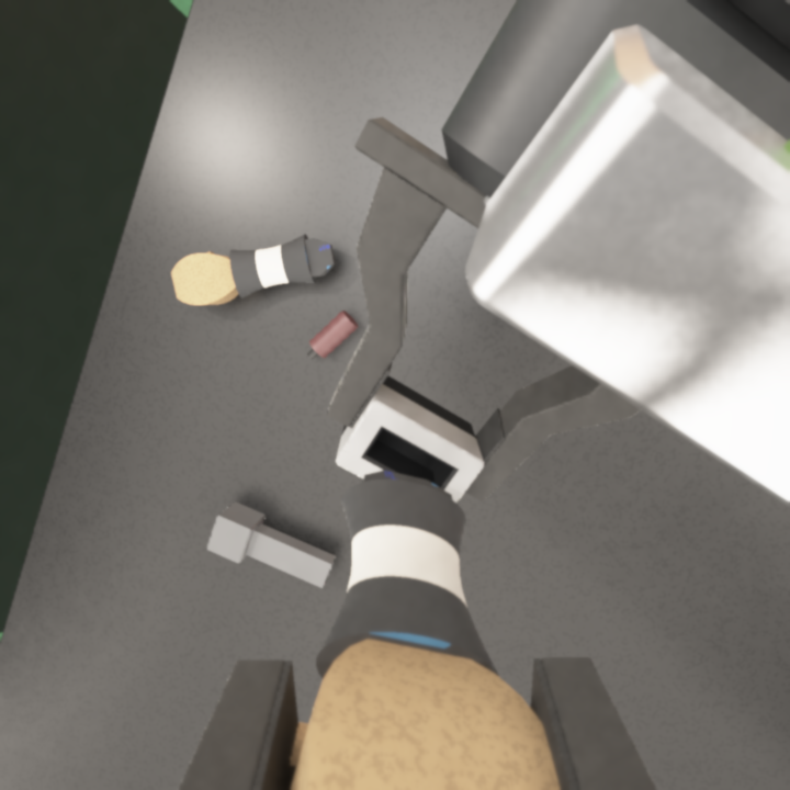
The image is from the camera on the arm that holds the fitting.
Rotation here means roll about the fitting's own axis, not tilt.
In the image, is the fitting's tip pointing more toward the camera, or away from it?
away
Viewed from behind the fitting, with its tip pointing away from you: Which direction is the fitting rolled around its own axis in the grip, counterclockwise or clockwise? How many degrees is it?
16 degrees clockwise
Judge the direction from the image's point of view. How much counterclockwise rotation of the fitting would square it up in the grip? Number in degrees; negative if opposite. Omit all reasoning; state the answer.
16
